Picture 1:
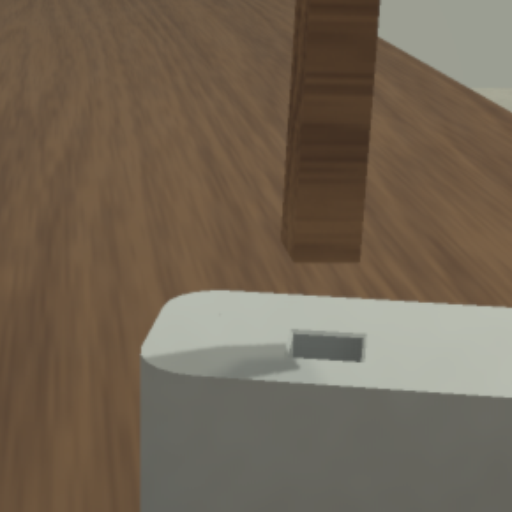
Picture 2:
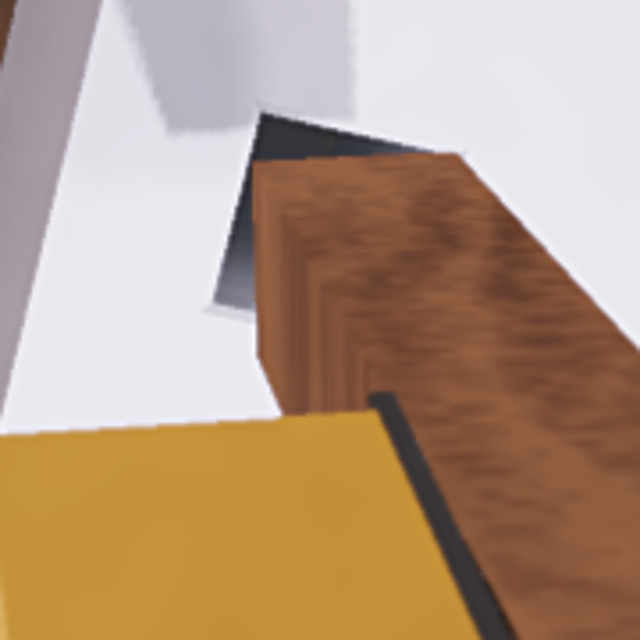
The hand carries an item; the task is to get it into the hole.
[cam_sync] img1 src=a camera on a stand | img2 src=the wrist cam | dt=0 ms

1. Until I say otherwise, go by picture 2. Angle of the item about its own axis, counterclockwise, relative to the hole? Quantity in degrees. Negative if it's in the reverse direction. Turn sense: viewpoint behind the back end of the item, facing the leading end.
+16.0
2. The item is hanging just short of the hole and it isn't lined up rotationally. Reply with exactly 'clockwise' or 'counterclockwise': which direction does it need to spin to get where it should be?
clockwise
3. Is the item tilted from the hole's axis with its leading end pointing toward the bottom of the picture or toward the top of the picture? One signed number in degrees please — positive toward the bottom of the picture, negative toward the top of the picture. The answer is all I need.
-1.8
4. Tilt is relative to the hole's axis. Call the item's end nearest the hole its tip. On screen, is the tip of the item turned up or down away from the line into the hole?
up
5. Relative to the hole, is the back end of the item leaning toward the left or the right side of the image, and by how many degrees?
Toward the left side, 1.6 degrees
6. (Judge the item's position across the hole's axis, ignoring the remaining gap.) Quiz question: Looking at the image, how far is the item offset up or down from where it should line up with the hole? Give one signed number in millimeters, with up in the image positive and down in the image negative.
+1.9 mm
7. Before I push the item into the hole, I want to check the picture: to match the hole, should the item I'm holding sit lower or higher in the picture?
lower
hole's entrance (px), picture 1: (326, 345)
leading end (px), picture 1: (319, 252)
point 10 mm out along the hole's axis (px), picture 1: (328, 287)
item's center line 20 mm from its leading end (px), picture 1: (327, 132)
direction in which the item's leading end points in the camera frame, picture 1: [-0.05, 0.97, 0.22]
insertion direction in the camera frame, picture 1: [-0.01, 0.98, 0.20]
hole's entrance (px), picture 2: (333, 231)
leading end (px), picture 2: (354, 254)
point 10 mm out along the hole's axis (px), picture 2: (363, 264)
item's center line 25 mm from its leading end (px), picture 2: (435, 381)
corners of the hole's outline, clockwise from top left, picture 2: (261, 113), (455, 156), (403, 346), (211, 305)
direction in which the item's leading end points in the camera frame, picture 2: [0.02, -0.27, 0.96]
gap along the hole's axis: 16.6 mm
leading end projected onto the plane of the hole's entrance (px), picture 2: (305, 199)
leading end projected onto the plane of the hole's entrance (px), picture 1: (316, 349)
